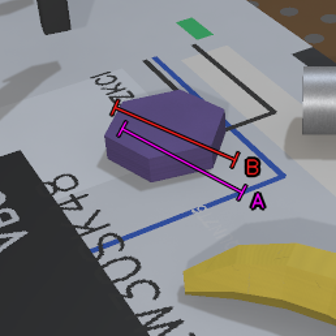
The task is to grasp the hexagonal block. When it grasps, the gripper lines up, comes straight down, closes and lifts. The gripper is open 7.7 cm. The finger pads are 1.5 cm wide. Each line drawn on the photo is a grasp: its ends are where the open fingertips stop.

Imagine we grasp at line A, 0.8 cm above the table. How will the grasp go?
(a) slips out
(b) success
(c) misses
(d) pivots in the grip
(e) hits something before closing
e
